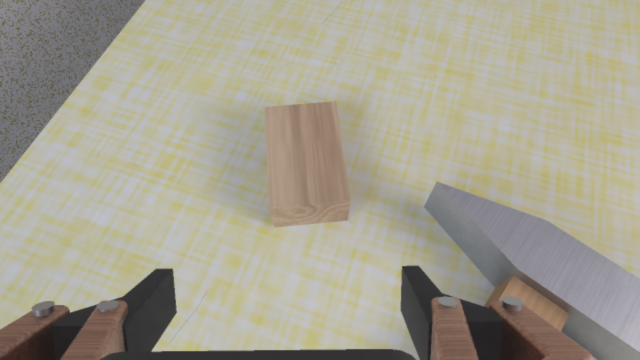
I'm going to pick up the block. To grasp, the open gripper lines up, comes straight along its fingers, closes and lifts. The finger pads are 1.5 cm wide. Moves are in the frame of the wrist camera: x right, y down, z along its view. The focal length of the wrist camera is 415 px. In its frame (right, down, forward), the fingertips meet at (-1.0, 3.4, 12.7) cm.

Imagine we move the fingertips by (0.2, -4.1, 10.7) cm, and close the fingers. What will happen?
It's held firmly, and lifts cleanly.

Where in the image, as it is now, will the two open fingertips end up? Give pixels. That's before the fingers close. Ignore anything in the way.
(244, 167) and (367, 166)
